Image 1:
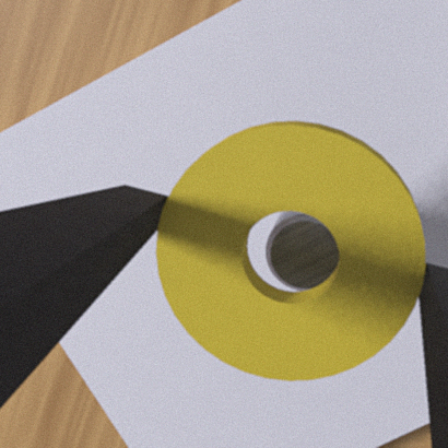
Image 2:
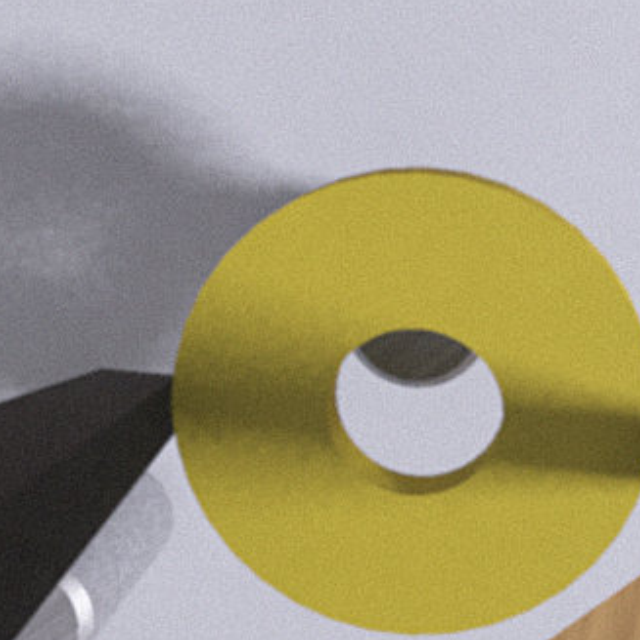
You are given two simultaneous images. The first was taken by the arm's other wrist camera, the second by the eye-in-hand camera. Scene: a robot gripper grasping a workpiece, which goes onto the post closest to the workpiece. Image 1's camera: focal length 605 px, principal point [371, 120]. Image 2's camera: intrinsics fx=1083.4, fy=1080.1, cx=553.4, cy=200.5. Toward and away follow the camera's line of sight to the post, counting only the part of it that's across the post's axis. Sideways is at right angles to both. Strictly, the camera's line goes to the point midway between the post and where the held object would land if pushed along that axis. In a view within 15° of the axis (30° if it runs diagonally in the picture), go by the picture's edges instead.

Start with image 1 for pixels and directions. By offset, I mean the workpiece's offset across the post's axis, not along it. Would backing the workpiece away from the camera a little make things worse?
No
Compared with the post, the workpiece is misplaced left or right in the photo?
Left
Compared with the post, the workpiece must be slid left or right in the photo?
Right
